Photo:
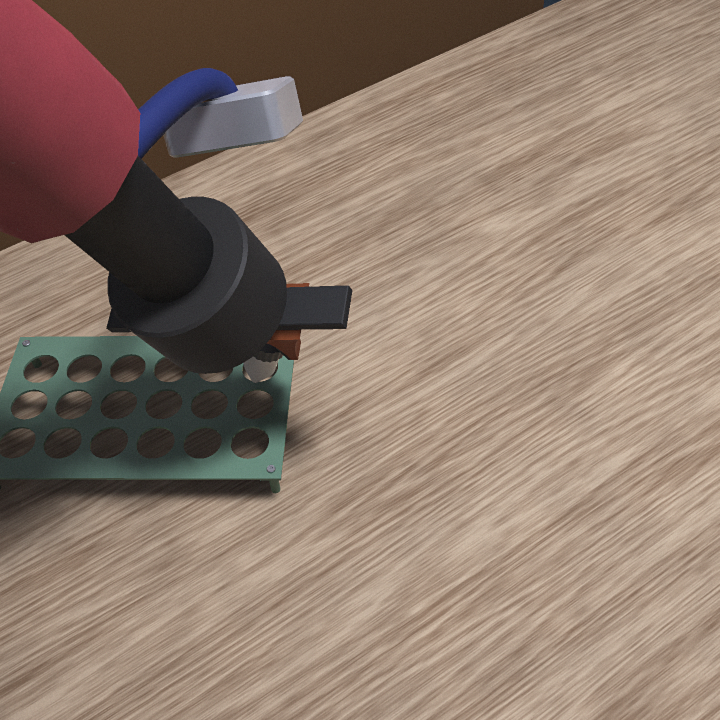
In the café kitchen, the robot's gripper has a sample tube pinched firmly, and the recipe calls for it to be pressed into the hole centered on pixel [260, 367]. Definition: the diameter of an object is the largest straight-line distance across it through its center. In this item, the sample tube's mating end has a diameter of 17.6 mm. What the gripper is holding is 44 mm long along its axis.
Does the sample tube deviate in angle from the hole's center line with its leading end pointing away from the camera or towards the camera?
Away

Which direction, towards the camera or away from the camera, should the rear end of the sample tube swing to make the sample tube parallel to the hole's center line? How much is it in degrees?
10.8° away

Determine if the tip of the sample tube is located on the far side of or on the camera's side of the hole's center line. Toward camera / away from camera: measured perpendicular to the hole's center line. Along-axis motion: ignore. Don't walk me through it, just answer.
Camera's side

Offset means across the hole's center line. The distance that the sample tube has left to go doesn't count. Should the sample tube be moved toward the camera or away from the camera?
away from the camera

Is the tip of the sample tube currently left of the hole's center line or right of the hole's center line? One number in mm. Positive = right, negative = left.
-4.3

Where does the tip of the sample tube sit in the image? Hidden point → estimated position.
(254, 379)

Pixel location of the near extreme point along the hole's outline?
(263, 381)

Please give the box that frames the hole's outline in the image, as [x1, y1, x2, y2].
[242, 353, 278, 381]

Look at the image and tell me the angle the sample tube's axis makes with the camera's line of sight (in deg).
32.0

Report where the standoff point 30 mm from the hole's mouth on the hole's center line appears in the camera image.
(252, 332)

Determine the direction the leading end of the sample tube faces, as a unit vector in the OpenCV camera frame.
[-0.26, 0.52, 0.81]

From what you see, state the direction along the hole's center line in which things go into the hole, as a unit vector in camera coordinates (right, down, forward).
[0.06, 0.63, 0.77]

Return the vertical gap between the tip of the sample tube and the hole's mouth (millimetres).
3.7

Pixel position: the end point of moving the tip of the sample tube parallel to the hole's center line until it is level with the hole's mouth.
(255, 383)

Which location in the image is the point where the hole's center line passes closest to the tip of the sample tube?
(259, 363)

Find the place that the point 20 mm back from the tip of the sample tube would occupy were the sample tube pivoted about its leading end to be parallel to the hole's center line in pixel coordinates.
(249, 356)

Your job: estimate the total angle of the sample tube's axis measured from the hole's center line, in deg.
19.3
